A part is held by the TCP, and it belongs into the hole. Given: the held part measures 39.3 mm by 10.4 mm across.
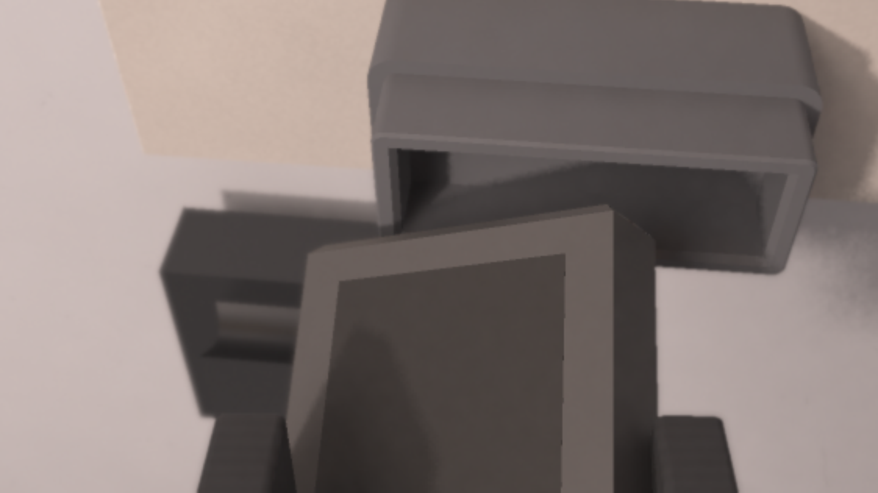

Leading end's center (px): [473, 236]
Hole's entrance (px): [586, 209]
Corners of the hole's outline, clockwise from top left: [395, 153], [789, 179], [764, 262], [401, 237]
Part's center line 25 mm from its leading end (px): [460, 473]
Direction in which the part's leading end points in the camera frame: [0.05, -0.90, 0.44]
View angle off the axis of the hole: 49°
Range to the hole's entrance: 12.2 cm
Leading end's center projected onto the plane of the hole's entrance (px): [477, 203]
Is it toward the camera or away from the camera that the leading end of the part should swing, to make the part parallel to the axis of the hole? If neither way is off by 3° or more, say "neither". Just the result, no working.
Away
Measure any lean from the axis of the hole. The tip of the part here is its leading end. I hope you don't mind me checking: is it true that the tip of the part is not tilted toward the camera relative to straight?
No
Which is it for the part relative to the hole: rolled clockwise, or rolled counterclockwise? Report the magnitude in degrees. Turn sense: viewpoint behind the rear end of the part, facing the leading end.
Counterclockwise, 31°
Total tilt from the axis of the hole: 22°
